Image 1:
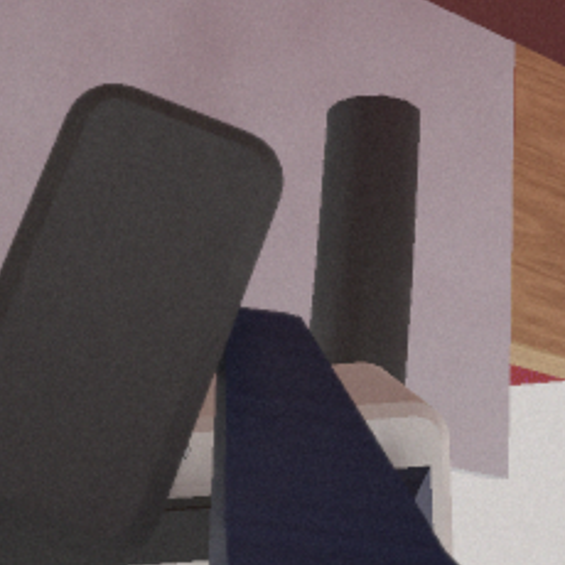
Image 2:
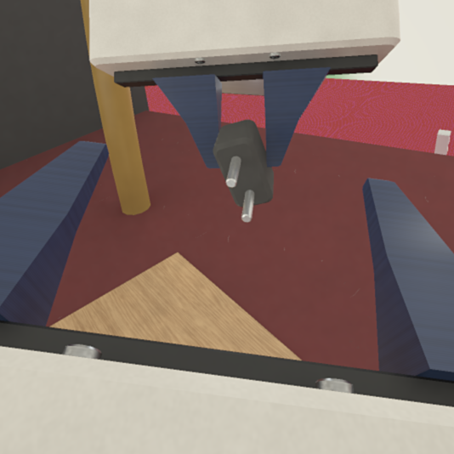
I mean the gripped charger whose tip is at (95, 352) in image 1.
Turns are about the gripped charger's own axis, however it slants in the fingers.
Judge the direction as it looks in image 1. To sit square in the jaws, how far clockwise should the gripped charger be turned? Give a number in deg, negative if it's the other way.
-14
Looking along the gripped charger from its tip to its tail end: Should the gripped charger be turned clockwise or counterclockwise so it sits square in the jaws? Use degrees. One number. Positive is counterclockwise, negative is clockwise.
-14
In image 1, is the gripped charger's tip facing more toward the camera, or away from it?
Away
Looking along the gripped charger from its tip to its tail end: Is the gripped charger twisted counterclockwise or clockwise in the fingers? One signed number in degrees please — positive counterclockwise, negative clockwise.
+14
